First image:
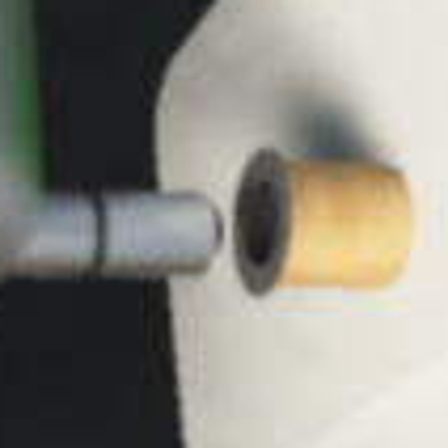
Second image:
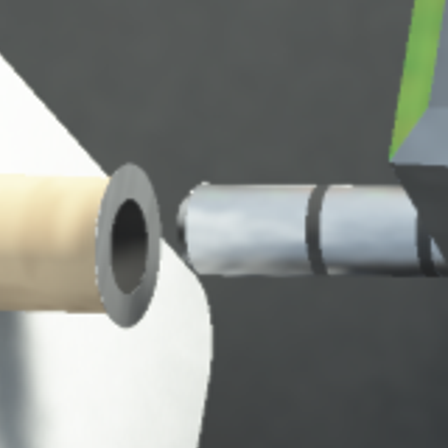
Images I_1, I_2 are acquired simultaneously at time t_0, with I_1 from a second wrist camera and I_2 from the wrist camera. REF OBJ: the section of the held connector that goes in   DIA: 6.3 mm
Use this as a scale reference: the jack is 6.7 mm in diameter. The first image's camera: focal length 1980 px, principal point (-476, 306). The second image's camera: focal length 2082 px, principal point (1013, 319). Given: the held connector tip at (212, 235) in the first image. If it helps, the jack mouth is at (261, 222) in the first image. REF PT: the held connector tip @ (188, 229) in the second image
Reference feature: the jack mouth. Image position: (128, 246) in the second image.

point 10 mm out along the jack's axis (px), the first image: (131, 217)
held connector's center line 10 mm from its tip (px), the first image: (81, 234)
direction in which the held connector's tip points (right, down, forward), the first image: [1.00, 0.01, 0.04]
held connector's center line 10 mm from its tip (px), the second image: (333, 230)
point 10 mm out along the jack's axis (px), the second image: (273, 251)
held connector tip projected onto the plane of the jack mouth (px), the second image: (130, 227)
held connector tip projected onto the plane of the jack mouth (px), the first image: (264, 237)
